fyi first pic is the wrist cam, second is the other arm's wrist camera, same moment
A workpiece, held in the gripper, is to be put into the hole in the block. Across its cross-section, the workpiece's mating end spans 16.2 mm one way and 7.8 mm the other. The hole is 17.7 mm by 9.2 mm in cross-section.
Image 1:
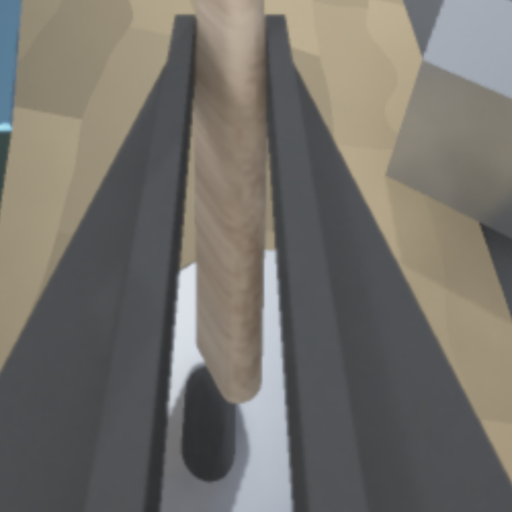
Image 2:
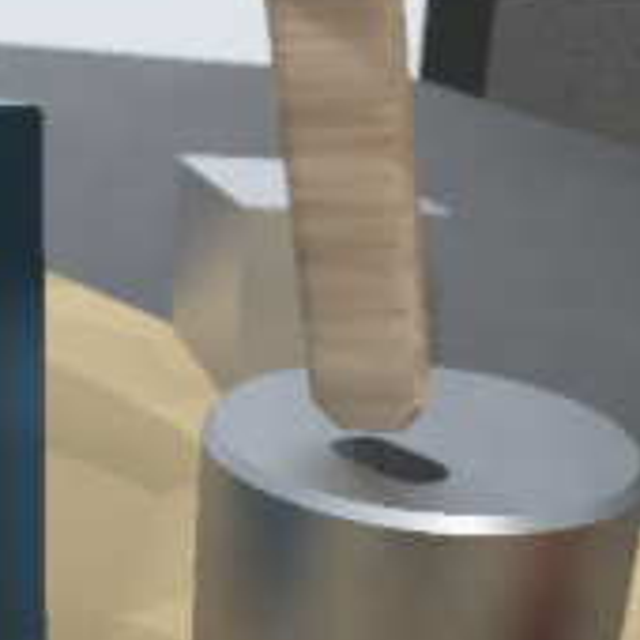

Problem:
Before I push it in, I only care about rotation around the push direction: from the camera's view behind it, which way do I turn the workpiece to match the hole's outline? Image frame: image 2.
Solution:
Clockwise

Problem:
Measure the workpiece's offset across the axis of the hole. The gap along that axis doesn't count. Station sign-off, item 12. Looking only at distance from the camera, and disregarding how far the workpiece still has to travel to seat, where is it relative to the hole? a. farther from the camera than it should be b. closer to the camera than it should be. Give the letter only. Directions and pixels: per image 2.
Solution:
a

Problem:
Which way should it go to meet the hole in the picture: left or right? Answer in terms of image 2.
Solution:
Right

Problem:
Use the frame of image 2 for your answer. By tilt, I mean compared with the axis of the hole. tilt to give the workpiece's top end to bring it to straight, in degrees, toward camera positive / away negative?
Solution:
-6°

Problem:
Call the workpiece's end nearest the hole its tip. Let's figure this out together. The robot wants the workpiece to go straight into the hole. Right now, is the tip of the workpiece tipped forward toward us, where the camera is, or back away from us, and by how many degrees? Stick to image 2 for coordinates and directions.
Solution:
Back away from us, 6 degrees.

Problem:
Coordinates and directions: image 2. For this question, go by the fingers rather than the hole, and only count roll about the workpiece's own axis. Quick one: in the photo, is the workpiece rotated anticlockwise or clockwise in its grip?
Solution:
It's rotated anticlockwise in its grip.

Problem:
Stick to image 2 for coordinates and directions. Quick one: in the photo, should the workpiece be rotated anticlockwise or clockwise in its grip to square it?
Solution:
It should be rotated clockwise in its grip.

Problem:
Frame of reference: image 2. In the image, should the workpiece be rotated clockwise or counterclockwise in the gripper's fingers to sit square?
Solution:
clockwise

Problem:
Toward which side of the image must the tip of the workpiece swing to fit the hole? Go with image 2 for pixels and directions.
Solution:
Left

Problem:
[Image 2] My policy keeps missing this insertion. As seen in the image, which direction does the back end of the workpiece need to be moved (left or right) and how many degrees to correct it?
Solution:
Right, 10 degrees
